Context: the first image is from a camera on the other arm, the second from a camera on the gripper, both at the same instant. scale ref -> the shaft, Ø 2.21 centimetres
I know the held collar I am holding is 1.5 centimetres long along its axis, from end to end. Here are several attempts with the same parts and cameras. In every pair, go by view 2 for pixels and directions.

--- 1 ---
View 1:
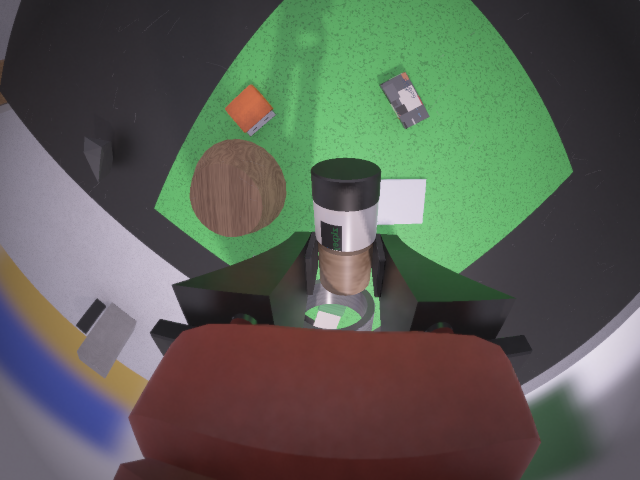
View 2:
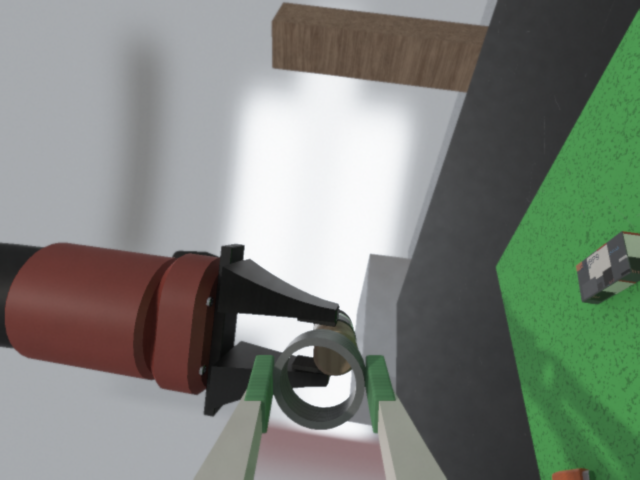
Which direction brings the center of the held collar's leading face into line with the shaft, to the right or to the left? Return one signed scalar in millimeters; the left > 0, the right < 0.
-7
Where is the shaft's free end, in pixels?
(336, 355)
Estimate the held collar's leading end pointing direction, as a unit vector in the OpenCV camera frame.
[0.14, -0.04, 0.99]

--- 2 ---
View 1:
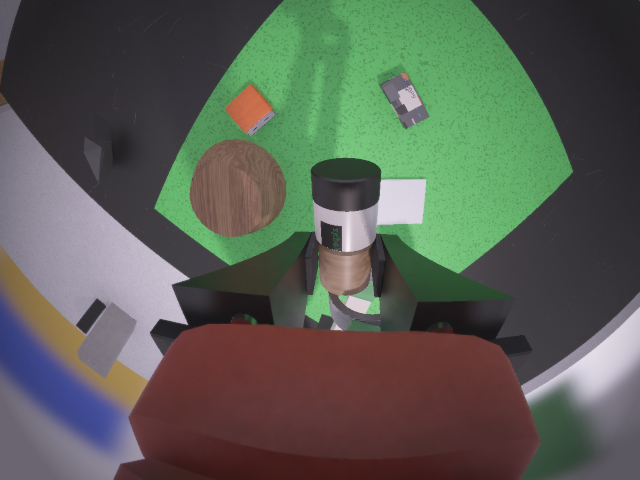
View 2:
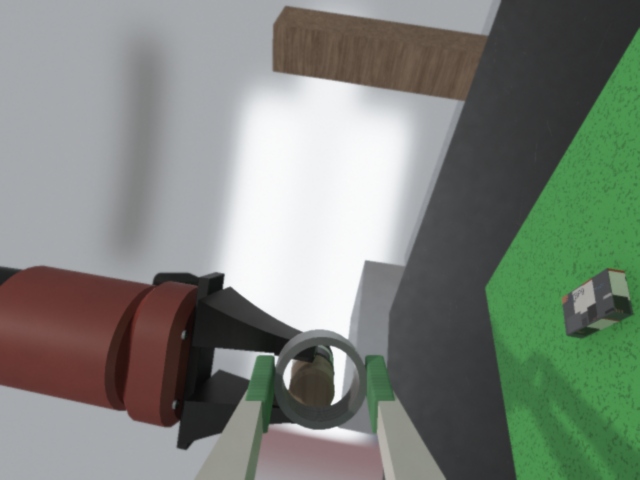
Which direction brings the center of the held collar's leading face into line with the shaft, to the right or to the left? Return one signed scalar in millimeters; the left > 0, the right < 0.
+3
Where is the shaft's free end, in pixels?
(311, 393)
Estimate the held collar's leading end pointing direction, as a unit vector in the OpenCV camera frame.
[-0.07, -0.02, 1.00]

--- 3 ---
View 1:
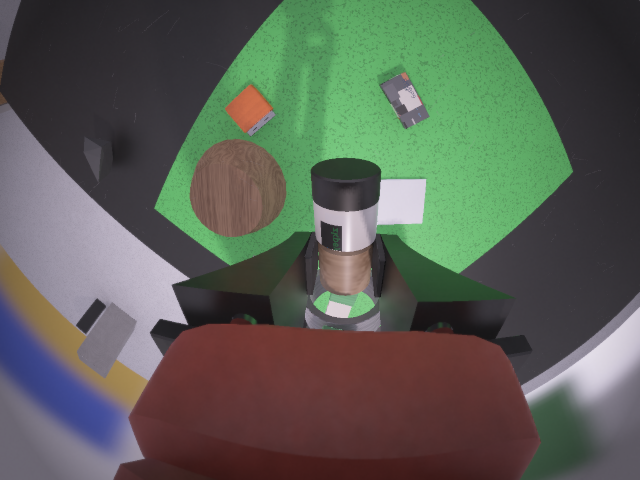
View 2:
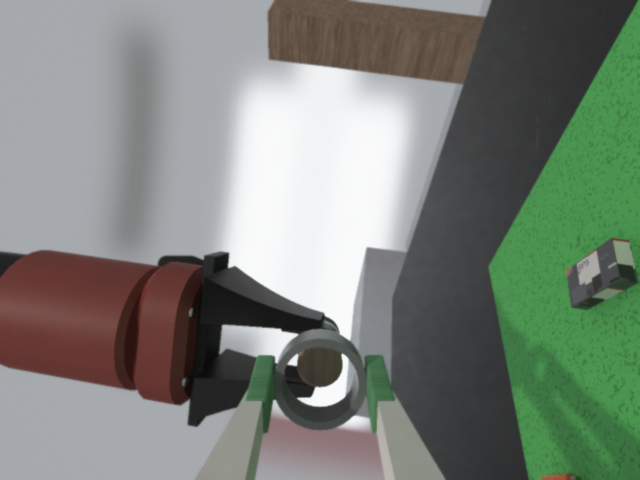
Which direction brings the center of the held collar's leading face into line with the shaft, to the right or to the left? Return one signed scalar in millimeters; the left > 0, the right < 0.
0
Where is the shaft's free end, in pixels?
(320, 366)
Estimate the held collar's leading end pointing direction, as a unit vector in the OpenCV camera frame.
[0.00, -0.07, 1.00]

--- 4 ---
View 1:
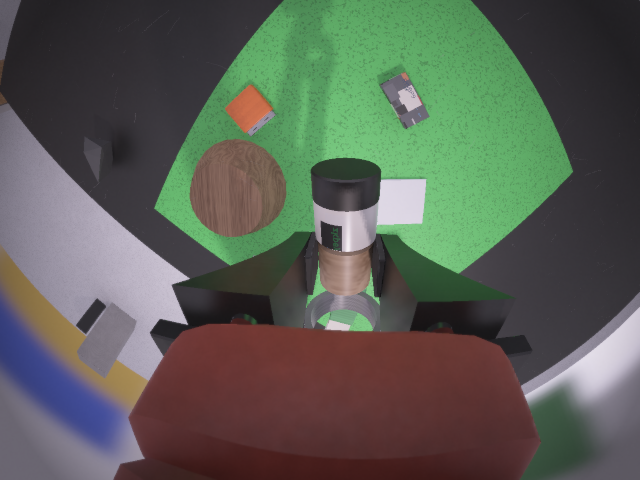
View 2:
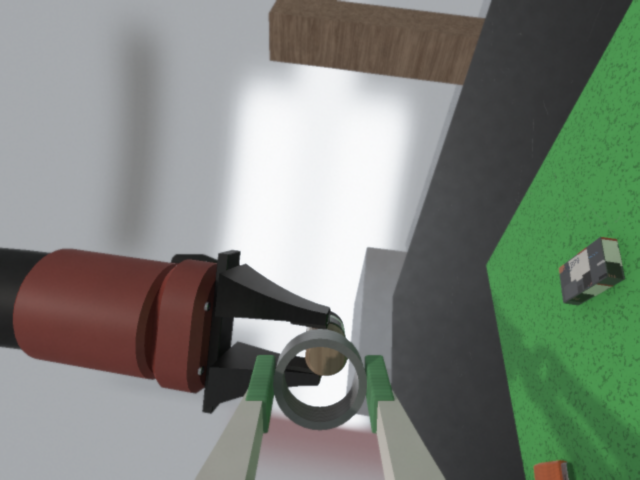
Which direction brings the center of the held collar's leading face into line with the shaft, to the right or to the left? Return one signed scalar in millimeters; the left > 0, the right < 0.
-3
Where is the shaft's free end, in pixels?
(326, 356)
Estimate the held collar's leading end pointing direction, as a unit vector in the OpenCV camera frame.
[-0.01, -0.07, 1.00]

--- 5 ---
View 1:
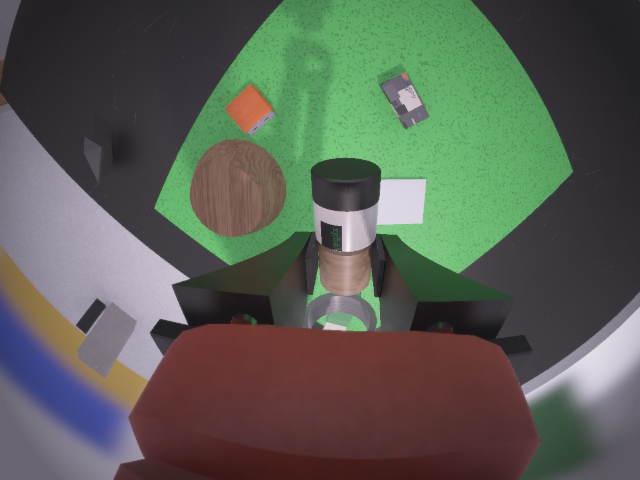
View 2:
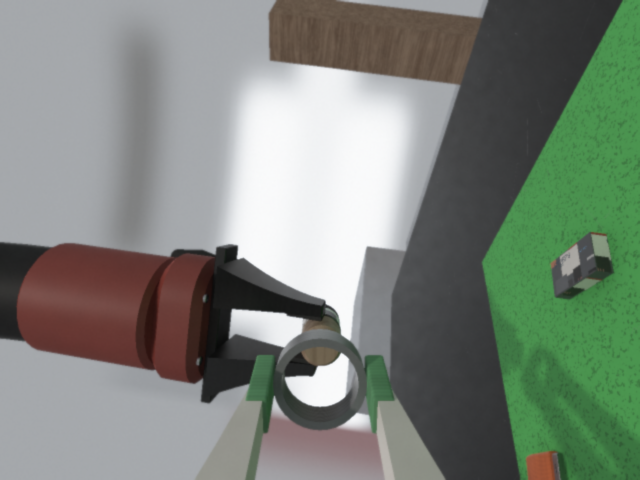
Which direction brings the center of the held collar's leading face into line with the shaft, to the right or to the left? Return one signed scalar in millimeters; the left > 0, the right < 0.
-1
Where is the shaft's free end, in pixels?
(321, 347)
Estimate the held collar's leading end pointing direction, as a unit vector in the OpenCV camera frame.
[0.00, -0.07, 1.00]
